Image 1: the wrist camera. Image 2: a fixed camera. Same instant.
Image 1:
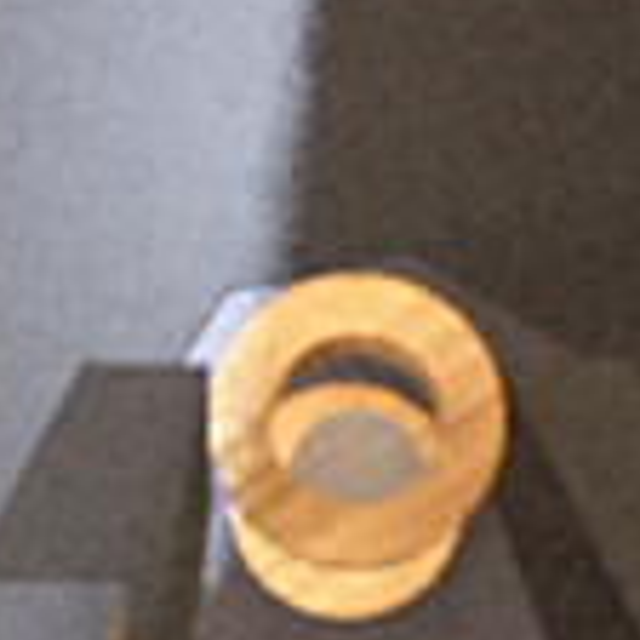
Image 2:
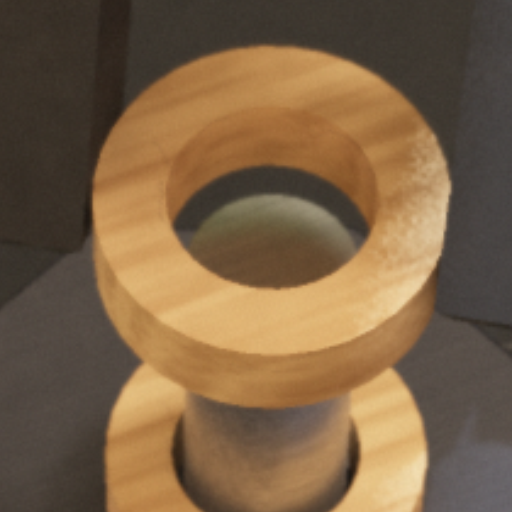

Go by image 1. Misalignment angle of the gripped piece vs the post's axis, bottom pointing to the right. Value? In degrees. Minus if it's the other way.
0

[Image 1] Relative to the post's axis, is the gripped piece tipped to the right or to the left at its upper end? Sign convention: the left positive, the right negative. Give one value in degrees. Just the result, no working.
0

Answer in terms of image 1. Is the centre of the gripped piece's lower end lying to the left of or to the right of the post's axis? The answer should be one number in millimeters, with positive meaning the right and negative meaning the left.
-0.4

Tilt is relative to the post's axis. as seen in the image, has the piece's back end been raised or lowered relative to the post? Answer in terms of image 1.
it's been raised.

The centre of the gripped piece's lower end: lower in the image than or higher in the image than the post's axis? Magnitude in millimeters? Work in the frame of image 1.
3.5 mm higher

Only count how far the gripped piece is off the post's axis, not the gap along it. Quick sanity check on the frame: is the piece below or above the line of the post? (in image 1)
Above
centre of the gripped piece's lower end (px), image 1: (354,433)
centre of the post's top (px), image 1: (355,475)
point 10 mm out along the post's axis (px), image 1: (359,465)
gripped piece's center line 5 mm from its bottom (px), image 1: (355,424)
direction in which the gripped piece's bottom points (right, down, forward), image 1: [0.01, 0.25, 0.97]
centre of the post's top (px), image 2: (272,267)
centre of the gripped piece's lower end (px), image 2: (270,253)
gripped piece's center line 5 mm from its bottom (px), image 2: (271,221)
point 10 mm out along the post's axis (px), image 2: (274,199)
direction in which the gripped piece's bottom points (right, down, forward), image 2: [-0.04, 0.60, 0.80]
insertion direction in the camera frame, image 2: [-0.04, 0.63, 0.77]
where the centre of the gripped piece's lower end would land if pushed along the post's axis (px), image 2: (268,304)
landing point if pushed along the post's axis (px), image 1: (351,442)

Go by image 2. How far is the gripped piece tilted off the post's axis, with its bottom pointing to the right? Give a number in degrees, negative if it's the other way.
0
